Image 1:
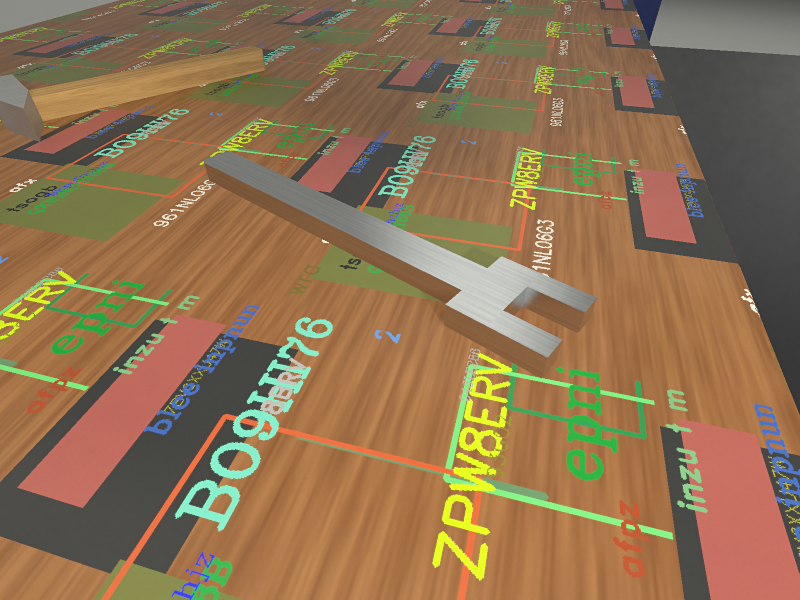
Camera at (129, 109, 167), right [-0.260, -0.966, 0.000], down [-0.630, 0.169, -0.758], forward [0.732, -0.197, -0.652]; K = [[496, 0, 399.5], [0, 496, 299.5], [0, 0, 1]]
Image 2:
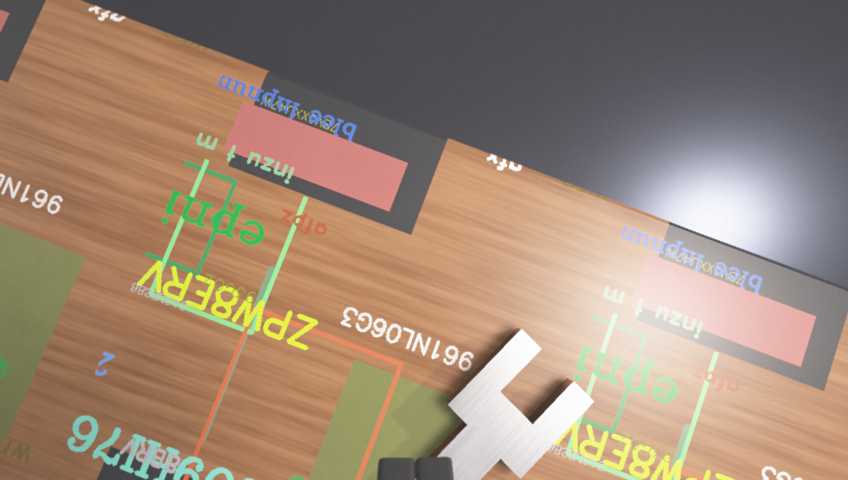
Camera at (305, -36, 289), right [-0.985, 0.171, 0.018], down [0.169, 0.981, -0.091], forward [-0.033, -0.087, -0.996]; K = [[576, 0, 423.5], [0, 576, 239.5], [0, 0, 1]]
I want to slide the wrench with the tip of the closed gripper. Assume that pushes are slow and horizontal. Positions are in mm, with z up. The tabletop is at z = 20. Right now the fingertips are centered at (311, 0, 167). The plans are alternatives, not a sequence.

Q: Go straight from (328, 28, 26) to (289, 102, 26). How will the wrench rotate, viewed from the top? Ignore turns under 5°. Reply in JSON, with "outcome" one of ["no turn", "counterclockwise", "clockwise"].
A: {"outcome": "clockwise"}

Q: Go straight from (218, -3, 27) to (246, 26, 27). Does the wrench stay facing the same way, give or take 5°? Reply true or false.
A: true

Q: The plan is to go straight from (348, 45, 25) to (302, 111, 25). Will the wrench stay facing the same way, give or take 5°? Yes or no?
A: No

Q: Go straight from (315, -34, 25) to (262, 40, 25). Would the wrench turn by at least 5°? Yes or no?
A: Yes

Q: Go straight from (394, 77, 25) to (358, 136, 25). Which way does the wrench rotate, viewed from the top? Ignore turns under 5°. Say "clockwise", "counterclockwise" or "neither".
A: counterclockwise

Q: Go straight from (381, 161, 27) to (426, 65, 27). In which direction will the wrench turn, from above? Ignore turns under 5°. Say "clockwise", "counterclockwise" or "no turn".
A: clockwise

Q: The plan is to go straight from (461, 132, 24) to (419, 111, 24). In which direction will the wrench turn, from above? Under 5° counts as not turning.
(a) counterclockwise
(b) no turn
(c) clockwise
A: b

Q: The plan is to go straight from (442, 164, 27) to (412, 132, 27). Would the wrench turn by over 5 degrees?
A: No.
